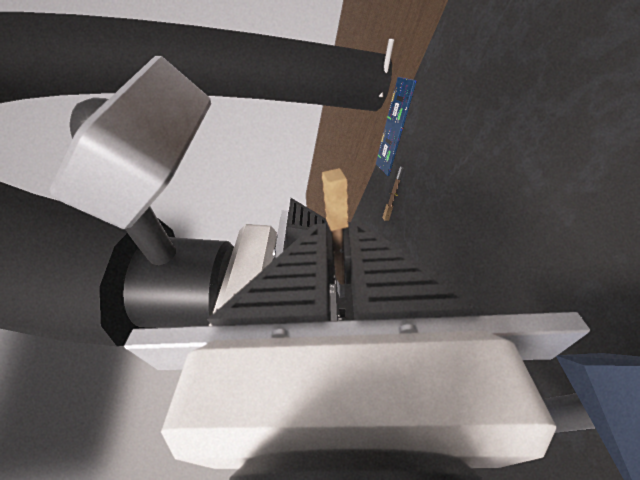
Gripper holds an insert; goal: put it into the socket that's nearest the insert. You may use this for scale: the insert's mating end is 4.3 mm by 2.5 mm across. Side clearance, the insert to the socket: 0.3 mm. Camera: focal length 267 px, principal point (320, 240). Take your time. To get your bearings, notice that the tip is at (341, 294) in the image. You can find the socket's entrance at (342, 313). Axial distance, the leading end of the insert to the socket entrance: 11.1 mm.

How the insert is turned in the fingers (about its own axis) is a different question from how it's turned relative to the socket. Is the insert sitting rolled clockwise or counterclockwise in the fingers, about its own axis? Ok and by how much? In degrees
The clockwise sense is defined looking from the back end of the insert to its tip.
Unclear from this view: probably between 3 degrees clockwise and 29 degrees counterclockwise. A closer look or another angle would help.
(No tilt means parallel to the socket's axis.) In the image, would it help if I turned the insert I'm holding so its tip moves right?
No
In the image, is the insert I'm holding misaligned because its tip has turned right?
Yes
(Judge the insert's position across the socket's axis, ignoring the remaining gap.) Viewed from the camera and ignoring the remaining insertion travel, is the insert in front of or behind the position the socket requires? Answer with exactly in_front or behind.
behind
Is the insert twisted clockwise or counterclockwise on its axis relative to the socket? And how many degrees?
Hard to tell from this view: somewhere between 8 degrees counterclockwise and 41 degrees counterclockwise. I'd look again from closer, or from another side.
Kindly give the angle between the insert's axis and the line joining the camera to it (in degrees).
33 degrees
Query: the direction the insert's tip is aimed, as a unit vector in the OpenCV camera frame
[0.09, 0.70, 0.71]
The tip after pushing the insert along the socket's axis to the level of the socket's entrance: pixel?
(340, 305)
